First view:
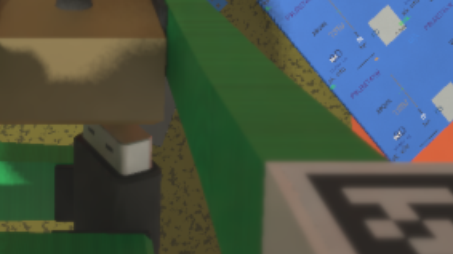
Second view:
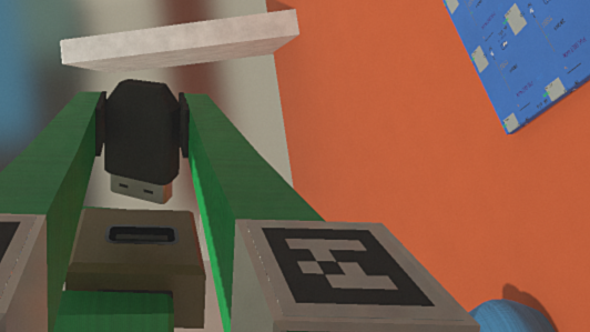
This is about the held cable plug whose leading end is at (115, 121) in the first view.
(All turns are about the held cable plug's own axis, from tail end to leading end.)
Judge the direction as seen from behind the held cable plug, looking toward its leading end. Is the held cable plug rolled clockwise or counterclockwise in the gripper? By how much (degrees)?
Clockwise, 25 deg
